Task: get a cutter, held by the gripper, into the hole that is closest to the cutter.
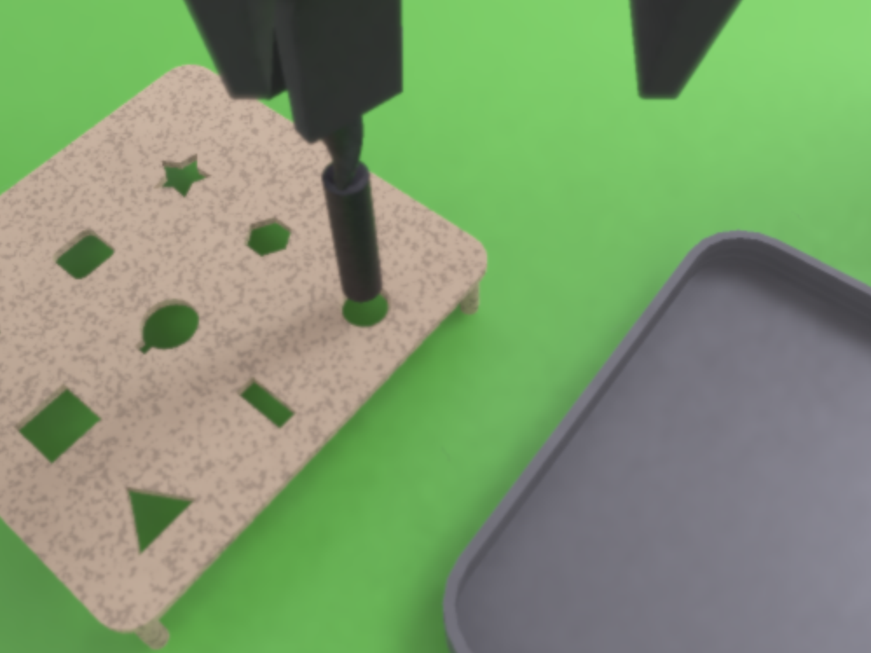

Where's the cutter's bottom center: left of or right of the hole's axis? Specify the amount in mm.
0.1 mm right
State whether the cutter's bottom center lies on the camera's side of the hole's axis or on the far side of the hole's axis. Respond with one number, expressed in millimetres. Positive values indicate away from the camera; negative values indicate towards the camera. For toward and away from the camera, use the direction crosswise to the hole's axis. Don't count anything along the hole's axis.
0.3
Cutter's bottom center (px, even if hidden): (362, 287)
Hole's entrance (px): (364, 305)
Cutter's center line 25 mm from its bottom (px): (352, 223)
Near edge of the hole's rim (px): (367, 325)
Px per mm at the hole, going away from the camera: 3.4
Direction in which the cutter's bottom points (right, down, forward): [0.05, 0.59, 0.81]
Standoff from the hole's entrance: 7.4 mm
